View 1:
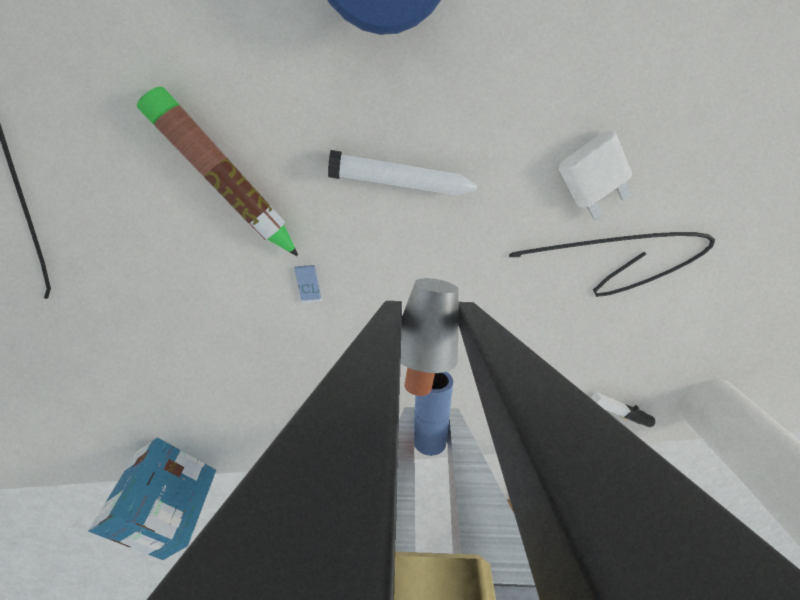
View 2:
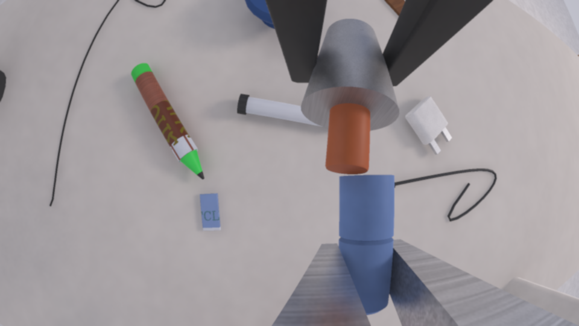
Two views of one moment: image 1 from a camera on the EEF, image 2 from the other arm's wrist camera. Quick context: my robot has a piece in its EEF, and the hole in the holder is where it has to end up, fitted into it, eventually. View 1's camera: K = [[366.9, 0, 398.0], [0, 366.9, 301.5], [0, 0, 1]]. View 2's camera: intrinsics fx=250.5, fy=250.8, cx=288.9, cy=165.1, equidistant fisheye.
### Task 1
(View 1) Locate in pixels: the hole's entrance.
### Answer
x=434, y=379

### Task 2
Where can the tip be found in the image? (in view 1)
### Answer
x=417, y=388

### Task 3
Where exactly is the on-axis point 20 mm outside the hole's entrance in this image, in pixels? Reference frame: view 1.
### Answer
x=437, y=340

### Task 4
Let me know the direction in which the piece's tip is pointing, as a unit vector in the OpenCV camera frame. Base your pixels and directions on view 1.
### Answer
[-0.14, 0.93, 0.35]

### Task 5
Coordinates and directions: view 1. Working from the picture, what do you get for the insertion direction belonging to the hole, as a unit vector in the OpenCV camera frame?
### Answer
[-0.01, 0.88, 0.48]

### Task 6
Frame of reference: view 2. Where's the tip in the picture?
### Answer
x=346, y=169

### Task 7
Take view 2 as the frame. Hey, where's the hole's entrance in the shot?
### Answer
x=366, y=176

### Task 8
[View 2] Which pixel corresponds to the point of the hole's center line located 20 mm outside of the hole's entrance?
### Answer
x=363, y=106

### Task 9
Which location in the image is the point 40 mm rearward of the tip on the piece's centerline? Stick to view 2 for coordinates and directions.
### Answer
x=351, y=43

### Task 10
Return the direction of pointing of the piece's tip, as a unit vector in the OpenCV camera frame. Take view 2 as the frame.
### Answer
[-0.12, 0.97, -0.23]

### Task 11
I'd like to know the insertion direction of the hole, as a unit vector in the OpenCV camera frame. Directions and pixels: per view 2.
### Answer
[0.00, 1.00, -0.08]

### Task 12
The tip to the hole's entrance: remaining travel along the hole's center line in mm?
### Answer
1 mm

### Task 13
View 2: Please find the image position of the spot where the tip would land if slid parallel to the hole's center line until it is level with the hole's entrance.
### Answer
x=346, y=175

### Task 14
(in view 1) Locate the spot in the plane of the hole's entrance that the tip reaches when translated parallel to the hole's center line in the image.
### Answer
x=417, y=390

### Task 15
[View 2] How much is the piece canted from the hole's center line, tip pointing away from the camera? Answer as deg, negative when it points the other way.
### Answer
-10

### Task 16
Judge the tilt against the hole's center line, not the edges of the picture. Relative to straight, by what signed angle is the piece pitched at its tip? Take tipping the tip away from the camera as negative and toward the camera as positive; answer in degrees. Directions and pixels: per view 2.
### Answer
+10°

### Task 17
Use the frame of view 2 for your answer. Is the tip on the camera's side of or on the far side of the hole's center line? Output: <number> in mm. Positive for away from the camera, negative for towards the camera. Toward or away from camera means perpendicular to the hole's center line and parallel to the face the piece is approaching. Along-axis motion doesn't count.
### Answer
-8

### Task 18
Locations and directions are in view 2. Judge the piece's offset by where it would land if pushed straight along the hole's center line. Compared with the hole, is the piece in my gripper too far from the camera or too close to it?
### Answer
It's too close to the camera.

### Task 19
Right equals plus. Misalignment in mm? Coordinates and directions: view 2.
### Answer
-5 mm

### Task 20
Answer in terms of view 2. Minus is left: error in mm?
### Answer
-5 mm

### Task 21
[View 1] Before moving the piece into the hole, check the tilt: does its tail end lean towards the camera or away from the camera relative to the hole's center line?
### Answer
away

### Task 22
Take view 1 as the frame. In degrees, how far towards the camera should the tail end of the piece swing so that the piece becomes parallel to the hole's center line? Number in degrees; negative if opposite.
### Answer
9
